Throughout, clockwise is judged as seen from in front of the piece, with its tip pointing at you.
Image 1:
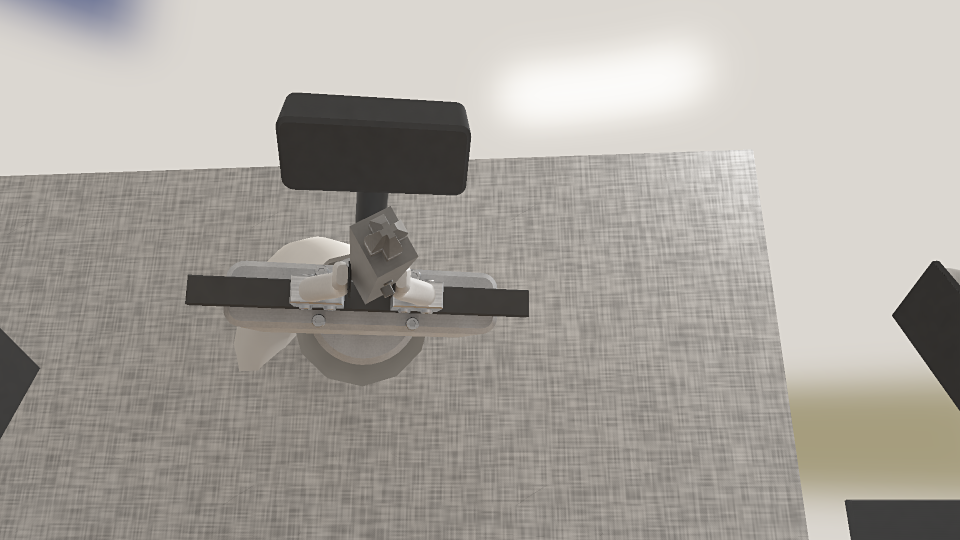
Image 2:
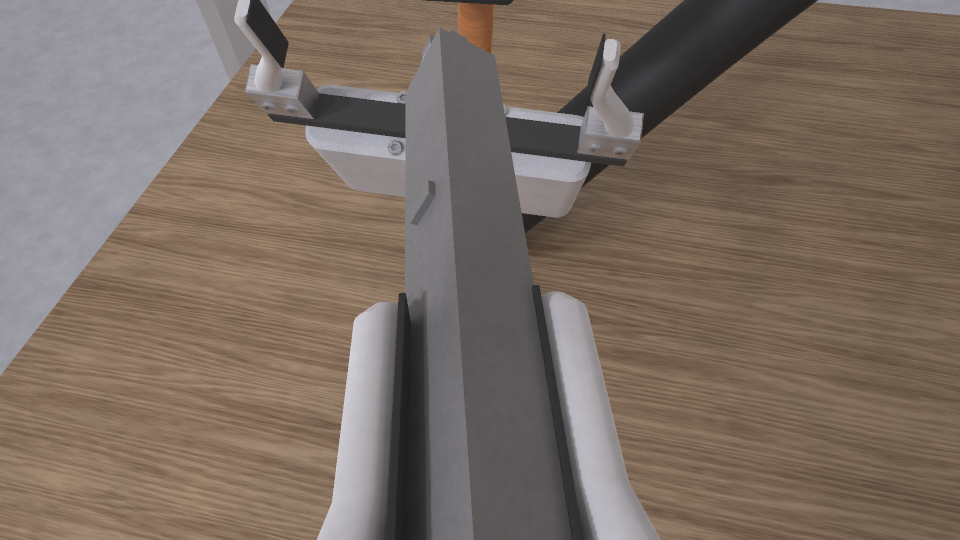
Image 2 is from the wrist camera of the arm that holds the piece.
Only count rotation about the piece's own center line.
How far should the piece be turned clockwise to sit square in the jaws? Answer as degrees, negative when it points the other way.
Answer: 31
